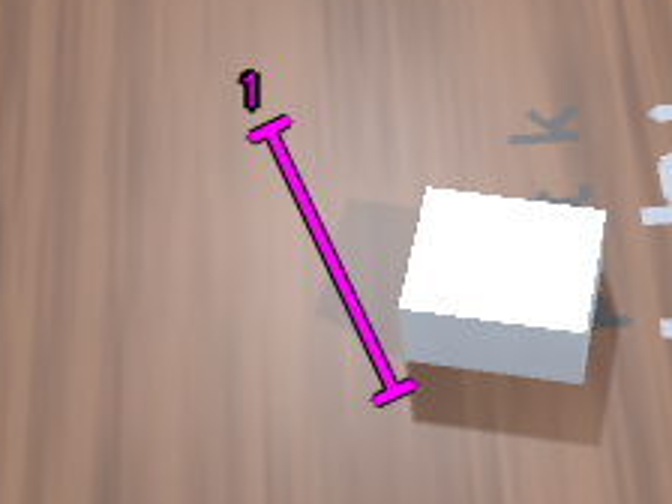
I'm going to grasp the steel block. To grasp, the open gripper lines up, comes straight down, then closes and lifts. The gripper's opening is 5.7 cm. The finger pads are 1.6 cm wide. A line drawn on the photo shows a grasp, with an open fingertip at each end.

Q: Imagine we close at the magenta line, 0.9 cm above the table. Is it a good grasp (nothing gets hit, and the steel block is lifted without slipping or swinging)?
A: No.
